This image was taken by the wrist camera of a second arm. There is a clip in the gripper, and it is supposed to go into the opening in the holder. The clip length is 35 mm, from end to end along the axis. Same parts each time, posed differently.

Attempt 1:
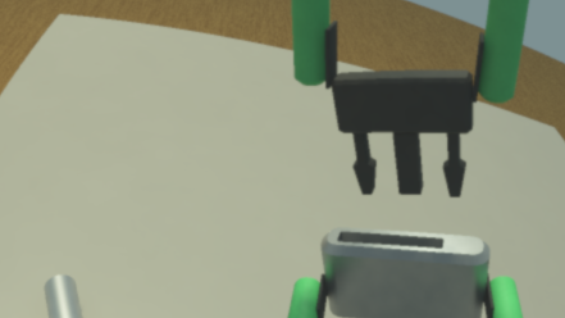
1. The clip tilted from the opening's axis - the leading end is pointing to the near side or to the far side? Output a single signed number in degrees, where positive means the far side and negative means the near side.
0
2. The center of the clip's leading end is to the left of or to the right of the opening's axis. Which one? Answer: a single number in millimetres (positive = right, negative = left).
6.2
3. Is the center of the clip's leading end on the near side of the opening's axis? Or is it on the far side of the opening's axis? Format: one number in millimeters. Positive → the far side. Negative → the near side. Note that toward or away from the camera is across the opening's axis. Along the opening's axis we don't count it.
1.7
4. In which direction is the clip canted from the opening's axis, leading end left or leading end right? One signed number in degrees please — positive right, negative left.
5
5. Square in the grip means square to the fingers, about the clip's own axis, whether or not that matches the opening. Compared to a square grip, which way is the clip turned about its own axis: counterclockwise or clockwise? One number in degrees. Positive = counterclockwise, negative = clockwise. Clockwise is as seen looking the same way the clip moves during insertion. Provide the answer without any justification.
-3
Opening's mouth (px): (390, 239)

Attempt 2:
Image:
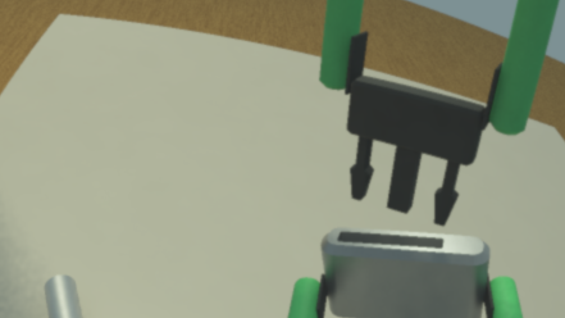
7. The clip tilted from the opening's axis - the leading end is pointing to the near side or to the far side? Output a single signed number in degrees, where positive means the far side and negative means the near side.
-3
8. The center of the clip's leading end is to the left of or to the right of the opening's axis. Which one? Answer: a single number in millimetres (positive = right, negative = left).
2.8
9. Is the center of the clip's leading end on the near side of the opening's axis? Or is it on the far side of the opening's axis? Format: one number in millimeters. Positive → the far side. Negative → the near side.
-0.2
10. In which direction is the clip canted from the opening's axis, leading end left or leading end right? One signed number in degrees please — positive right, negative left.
-9
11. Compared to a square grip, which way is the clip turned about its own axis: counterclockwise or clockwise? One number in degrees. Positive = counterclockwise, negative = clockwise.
0
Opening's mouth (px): (390, 239)

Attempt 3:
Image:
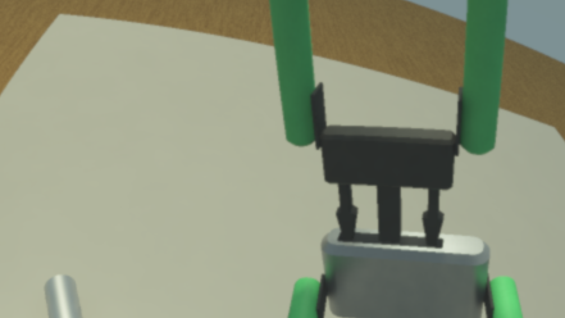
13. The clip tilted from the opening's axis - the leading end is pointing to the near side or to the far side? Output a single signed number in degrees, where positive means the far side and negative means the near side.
0
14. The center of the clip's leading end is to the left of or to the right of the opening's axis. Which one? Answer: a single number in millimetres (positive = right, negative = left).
0.0
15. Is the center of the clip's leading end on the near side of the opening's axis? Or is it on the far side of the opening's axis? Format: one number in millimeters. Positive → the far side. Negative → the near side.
0.0
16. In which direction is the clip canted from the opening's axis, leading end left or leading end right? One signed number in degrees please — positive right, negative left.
0
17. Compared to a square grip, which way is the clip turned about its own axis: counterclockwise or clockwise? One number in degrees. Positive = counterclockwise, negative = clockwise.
0
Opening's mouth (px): (390, 239)
